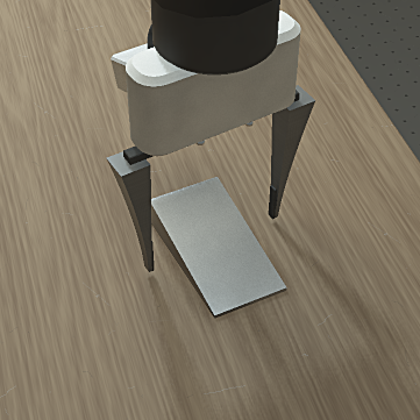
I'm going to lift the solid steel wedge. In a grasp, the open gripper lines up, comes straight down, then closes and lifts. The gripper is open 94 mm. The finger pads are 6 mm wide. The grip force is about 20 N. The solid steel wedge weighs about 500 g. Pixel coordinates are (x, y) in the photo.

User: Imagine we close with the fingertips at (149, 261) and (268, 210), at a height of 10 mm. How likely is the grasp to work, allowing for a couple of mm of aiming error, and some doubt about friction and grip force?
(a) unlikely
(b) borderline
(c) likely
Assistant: c
